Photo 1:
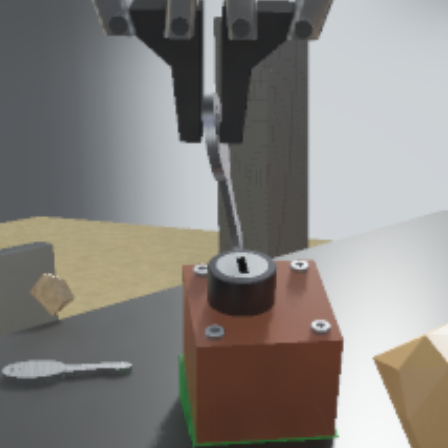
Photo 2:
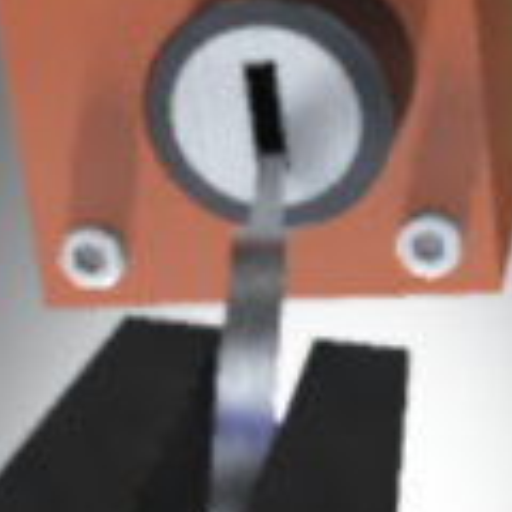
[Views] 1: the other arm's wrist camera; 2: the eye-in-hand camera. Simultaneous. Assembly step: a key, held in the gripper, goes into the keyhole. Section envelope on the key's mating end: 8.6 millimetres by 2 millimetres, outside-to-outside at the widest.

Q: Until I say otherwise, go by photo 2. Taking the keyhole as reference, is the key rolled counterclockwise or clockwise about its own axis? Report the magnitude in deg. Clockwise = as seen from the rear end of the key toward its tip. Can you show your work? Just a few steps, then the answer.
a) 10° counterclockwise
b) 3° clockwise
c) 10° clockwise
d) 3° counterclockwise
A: Across its tip, its midline runs from (256, 194) to (283, 194)
Matched to the keyhole, that would run from (256, 196) to (283, 192)
So it's rolled about 10° clockwise
Answer: c
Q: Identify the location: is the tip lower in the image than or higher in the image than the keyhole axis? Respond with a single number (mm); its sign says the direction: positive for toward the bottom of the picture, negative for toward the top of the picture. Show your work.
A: Tip at (270, 194), keyhole at (266, 117)
Gap along the axis ≈ 2.4 mm
Pushed straight in, it lands at (277, 181)
Its miss has a component of 64.5 px toward the bottom of the picture
Scale that way ≈ 12.06 px/mm
Offset = 64.5 / 12.06 = 5.3 mm
Answer: +5.3
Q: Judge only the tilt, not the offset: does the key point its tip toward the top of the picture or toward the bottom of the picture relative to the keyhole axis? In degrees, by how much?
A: 1° down
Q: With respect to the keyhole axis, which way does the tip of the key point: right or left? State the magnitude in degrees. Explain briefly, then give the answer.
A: Tip at (270, 194)
30 mm back along its center line: (252, 390)
If it were straight, that would be at (148, 402)
The difference has a component of 101.7 px right
At about 16.54 px/mm, that's 101.7 / 16.54 = 6.1 mm
Its rear end leans asin(6.1 / 30) = 12° that way, so its tip points left
Answer: 12° left
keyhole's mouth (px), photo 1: (242, 265)
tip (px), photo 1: (239, 248)
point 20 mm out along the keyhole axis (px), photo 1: (244, 199)
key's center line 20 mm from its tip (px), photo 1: (226, 185)
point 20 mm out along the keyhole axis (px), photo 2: (191, 229)
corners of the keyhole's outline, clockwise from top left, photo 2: (241, 61), (276, 60), (290, 172), (256, 173)
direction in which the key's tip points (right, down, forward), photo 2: [-0.15, -0.26, 0.96]
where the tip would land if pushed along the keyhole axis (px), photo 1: (239, 256)
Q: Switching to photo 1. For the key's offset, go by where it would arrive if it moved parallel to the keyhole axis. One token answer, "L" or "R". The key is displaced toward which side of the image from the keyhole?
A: L
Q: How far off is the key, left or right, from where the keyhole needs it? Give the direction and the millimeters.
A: 1.0 mm left
